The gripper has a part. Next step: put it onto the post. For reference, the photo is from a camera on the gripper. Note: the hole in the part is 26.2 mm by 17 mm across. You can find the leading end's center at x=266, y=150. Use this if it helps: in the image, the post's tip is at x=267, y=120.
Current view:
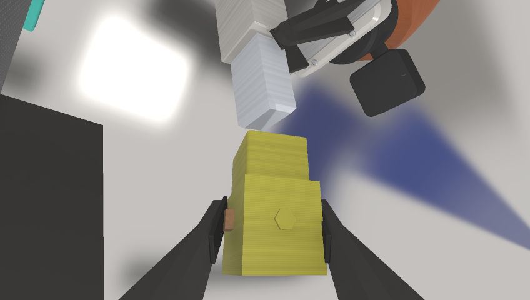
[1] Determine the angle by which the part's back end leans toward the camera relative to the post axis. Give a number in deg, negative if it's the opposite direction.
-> +6

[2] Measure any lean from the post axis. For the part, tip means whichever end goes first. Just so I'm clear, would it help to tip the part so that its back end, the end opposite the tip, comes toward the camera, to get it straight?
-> No

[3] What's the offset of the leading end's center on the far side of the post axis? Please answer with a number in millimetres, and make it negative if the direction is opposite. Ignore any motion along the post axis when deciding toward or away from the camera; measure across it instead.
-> -0.9

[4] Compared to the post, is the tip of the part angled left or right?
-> Right.

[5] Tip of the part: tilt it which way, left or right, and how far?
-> 8° to the left

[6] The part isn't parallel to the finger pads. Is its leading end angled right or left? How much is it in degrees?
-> 0°

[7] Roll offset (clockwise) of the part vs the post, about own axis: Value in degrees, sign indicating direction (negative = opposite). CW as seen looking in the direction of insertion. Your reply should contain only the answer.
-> -19

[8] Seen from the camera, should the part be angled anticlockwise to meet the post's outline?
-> No

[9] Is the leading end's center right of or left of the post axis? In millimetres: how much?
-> left, 2.3 mm

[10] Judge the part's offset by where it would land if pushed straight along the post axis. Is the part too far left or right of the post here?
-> left

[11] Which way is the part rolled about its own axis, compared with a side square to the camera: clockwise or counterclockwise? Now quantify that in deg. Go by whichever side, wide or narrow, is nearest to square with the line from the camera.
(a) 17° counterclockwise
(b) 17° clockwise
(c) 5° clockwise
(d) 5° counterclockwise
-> b

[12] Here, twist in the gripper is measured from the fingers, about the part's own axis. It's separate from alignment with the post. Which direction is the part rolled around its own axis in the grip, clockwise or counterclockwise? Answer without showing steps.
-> clockwise

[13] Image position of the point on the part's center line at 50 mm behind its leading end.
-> x=267, y=269

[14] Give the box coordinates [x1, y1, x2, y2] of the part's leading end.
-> [232, 129, 308, 165]

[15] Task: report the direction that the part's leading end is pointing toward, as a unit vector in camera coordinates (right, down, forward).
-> [0.00, -0.91, 0.41]

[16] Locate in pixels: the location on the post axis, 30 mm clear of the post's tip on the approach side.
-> x=276, y=182

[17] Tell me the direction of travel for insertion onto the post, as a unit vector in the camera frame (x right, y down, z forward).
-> [-0.14, -0.94, 0.31]

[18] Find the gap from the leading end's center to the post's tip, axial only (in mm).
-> 14.8 mm

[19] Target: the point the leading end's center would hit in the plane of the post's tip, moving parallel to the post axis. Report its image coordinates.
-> x=262, y=120

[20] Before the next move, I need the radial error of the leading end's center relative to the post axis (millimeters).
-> 2.5 mm
